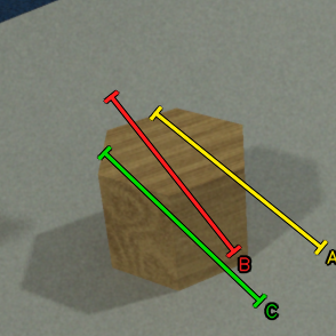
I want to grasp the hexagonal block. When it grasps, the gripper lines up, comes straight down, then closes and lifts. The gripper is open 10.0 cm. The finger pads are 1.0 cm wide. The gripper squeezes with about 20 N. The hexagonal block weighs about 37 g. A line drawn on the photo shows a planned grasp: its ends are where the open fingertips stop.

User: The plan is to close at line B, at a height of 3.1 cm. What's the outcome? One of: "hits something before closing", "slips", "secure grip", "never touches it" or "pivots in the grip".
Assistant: secure grip
